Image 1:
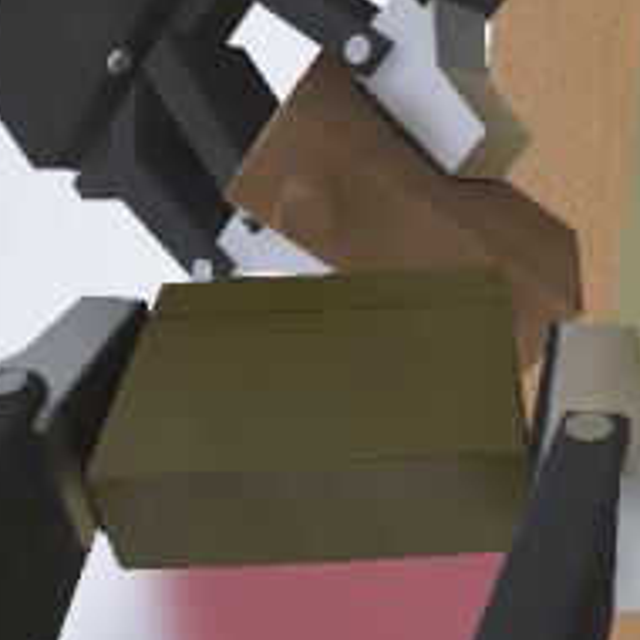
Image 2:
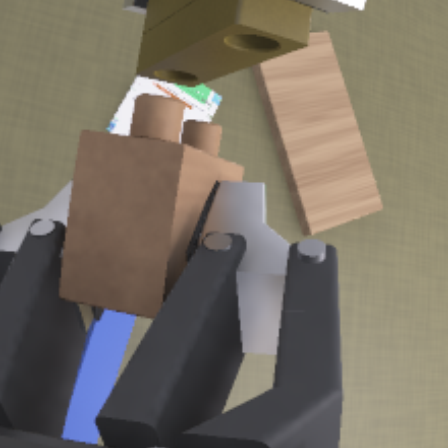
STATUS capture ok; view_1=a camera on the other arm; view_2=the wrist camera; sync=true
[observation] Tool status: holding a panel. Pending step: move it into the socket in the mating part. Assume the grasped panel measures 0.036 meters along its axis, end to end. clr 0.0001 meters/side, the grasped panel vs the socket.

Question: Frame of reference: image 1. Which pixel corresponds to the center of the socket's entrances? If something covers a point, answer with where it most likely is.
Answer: [334, 320]
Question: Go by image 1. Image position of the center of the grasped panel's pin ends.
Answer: [398, 284]
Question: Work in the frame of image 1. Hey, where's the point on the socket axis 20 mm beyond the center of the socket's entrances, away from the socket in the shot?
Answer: [344, 251]
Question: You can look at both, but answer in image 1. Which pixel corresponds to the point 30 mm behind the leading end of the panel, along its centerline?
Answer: [419, 193]
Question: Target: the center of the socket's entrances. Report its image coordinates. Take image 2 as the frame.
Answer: [209, 61]
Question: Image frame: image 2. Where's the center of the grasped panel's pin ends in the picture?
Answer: [184, 112]
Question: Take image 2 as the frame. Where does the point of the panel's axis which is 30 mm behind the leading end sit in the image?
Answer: [162, 259]
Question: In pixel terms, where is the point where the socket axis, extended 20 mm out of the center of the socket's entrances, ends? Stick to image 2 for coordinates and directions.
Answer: [196, 164]
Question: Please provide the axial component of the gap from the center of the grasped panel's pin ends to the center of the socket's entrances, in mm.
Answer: 8.9 mm
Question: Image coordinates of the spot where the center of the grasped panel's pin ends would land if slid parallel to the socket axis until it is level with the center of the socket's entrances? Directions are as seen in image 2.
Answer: [190, 69]
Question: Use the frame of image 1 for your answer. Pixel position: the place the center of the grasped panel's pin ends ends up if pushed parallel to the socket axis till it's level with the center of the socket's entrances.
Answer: [397, 316]
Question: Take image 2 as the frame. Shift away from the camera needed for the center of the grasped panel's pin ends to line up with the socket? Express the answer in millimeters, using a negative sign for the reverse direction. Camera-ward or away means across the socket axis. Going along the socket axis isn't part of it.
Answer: -7.9
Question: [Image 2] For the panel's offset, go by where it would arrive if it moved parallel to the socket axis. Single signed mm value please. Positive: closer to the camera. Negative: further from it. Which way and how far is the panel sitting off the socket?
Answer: -7.9
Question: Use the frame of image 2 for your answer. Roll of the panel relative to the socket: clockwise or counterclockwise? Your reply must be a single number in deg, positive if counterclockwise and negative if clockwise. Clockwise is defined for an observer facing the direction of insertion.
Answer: 39
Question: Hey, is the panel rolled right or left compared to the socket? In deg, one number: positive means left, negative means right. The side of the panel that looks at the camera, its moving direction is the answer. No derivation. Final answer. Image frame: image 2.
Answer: 39
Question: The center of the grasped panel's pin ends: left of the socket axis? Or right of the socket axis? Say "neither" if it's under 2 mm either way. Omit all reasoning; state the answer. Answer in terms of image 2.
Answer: left
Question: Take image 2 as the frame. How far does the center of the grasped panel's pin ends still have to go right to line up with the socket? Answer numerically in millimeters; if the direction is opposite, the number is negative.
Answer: 3.5
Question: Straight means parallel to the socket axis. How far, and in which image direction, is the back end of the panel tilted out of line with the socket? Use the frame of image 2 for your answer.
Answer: 3° to the left
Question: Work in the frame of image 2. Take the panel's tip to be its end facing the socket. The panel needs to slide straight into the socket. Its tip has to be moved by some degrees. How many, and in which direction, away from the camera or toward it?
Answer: 4 degrees, away from the camera.
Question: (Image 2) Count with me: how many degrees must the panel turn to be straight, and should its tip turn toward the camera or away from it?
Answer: 4 degrees, away from the camera.
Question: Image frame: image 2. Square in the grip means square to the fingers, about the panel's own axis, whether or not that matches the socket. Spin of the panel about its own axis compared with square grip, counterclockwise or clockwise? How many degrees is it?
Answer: 0°
